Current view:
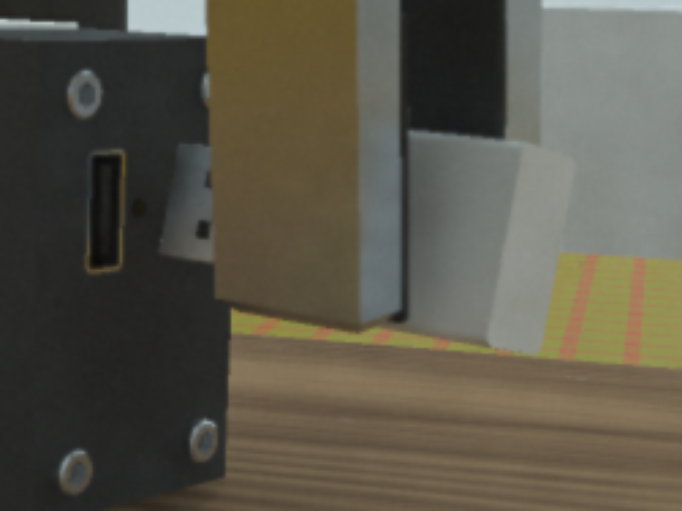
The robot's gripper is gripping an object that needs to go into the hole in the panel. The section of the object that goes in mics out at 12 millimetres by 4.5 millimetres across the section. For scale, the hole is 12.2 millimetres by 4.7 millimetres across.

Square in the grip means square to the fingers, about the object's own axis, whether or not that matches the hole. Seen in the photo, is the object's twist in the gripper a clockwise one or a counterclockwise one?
It's a clockwise twist.
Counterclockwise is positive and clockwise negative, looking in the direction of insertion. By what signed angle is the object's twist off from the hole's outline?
-13°
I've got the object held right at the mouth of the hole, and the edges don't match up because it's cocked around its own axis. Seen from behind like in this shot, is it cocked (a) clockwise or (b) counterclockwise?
a
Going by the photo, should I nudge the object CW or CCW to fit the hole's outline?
Nudge it 13° CCW.
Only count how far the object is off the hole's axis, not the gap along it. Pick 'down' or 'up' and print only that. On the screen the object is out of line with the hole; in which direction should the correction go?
down
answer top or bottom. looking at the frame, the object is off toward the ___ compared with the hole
top
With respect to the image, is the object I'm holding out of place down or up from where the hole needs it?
up
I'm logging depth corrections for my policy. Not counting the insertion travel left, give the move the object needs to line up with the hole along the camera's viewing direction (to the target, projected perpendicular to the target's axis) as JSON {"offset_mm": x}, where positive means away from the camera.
{"offset_mm": -4.0}
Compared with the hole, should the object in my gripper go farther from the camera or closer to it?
It should go closer to the camera.
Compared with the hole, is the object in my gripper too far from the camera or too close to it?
It's too far from the camera.
